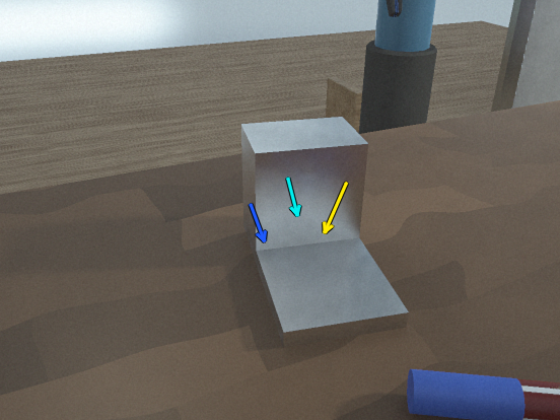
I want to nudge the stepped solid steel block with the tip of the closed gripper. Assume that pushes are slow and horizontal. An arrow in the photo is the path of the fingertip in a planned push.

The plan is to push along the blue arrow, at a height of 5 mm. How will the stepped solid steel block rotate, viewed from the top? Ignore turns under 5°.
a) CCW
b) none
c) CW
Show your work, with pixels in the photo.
The push goes from [250, 204] to [264, 240].
In the photo, it goes mostly down.
The center of mass is at [304, 204]. Projected to the push's height, it's at [303, 239].
The push's line passes left of the center of mass.
Pushing down, left of the center of mass, turns it counterclockwise.
Answer: a
